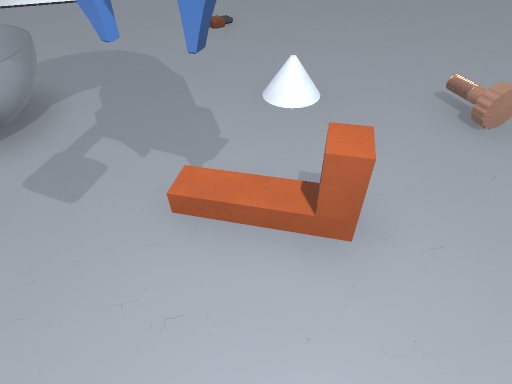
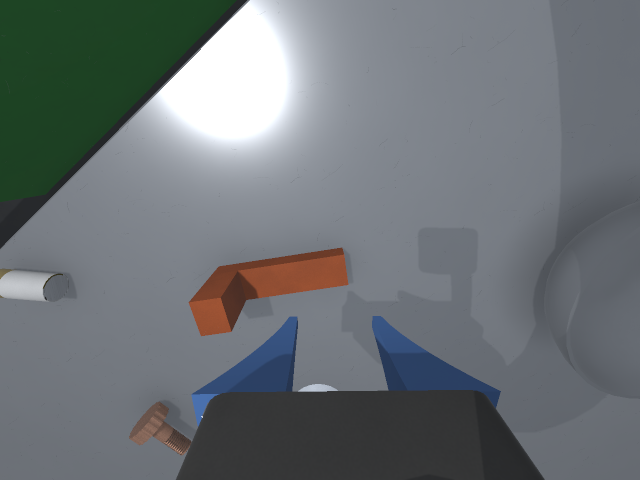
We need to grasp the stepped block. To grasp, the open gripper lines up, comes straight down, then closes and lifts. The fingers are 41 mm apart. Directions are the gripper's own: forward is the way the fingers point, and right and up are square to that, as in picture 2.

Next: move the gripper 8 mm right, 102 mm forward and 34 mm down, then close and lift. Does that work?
No

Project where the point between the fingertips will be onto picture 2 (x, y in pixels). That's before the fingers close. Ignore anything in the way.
[335, 285]

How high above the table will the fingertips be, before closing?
8 mm

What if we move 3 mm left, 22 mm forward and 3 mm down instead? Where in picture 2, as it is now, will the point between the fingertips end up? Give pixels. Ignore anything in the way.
[327, 303]

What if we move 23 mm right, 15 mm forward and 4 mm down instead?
[371, 310]

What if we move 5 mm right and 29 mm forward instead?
[339, 293]

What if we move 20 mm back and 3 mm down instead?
[337, 352]

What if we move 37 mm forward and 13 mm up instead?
[331, 271]

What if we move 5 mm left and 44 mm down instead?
[325, 383]

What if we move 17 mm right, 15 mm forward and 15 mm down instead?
[359, 326]

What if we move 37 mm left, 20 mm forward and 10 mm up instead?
[271, 287]
